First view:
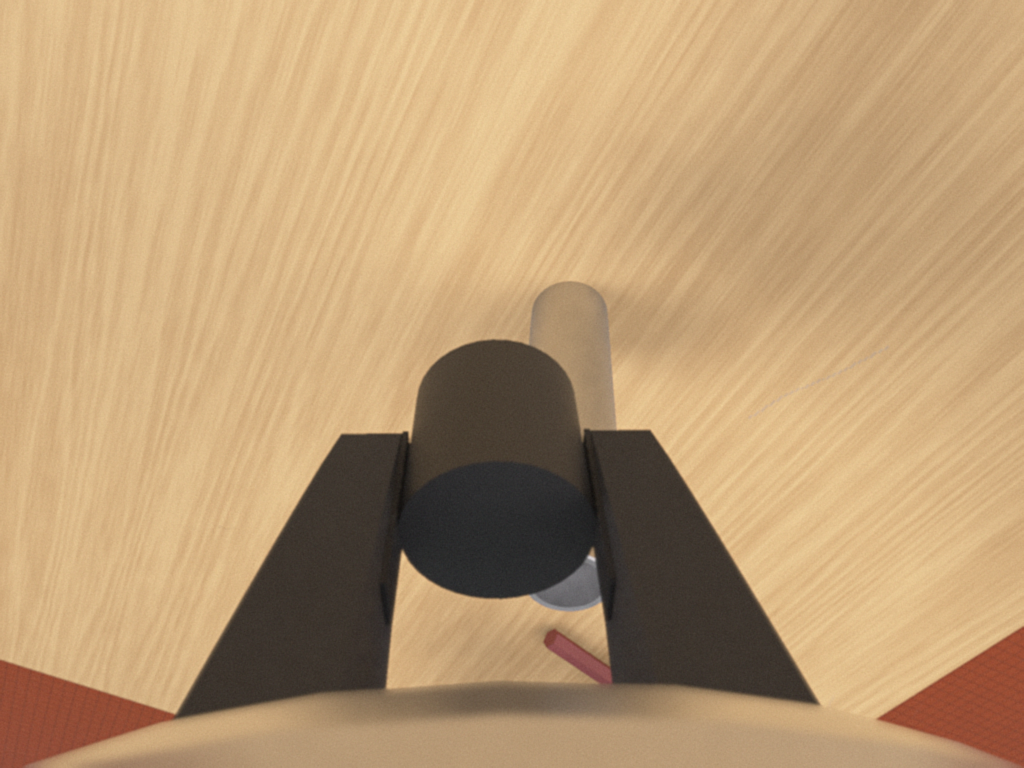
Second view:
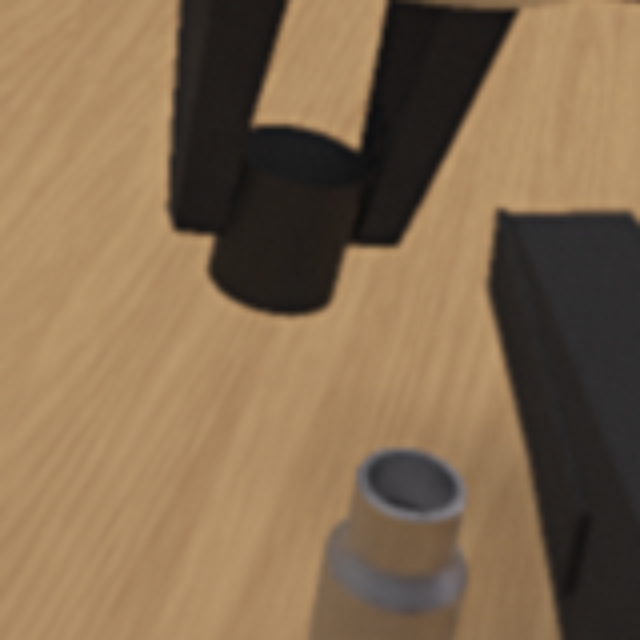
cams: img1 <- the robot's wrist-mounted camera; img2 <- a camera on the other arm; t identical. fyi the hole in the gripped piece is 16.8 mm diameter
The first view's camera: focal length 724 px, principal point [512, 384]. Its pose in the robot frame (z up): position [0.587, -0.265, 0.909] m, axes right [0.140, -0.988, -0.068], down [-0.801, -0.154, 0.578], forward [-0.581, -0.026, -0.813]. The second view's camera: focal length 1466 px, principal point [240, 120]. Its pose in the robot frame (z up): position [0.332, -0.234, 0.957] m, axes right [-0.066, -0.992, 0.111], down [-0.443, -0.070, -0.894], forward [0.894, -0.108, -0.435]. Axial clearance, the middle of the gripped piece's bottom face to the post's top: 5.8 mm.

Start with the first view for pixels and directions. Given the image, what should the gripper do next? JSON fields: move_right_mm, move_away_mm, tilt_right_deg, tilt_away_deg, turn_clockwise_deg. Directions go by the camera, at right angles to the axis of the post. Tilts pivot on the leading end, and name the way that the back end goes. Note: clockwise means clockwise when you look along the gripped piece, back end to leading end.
{"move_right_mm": 12.0, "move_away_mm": 41.7, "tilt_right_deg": -5, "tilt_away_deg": 0, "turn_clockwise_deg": 0}
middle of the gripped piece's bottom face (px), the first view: [496, 405]
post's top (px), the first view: [567, 583]
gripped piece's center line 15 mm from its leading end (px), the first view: [497, 484]
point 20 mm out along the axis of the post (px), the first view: [566, 692]
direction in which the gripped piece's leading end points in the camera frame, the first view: [-0.03, -0.58, 0.82]
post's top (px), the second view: [412, 481]
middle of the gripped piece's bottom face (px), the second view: [270, 281]
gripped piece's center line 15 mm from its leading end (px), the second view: [290, 199]
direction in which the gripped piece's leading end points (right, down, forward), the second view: [-0.20, 0.89, 0.41]
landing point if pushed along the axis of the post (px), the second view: [266, 312]
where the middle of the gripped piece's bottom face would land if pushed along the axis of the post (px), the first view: [499, 379]
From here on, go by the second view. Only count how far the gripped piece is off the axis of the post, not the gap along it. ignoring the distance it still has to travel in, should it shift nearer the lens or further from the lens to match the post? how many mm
nearer the lens, 35 mm
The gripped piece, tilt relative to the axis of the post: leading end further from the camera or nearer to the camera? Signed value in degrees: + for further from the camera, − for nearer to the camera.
-2.1
